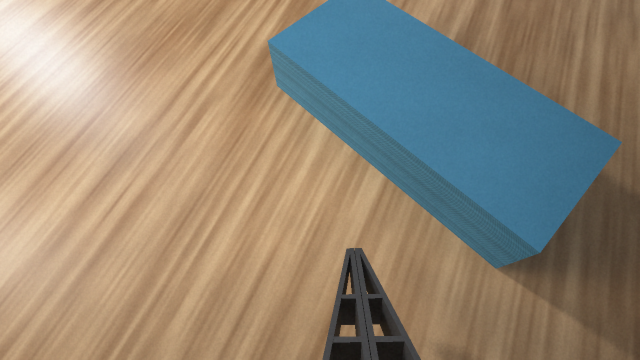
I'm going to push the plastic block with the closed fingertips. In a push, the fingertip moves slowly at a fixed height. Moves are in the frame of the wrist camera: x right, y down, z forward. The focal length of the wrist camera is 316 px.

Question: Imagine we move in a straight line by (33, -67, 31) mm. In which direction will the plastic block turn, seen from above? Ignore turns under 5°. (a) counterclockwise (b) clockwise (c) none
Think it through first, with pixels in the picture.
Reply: The push goes from (353, 256) to (417, 97).
In the picture, it goes mostly up.
The center of mass is at (417, 108). Projected to the push's height, it's at (421, 98).
The push's line passes through the center of mass.
Pushing up, through the center of mass, slides it with almost no turn.
Answer: c

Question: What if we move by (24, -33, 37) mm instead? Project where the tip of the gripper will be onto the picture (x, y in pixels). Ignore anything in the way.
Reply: (394, 170)

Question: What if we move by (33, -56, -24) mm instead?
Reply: (474, 87)
